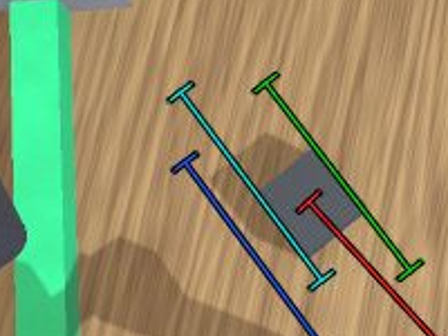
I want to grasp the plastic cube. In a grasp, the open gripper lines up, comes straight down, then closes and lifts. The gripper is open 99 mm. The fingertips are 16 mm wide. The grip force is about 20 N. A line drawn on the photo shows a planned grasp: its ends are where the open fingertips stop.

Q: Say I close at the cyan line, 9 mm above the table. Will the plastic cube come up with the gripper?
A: No.
